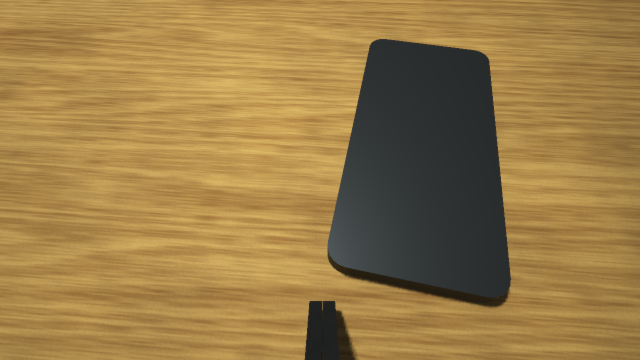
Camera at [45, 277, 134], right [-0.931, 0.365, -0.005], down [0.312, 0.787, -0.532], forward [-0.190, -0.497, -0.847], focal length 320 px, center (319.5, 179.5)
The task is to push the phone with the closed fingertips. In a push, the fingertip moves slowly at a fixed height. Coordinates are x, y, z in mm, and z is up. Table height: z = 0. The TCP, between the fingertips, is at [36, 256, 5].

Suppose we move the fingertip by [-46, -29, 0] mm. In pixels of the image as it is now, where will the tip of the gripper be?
[392, 208]

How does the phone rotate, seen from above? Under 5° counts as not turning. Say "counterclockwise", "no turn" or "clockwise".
no turn
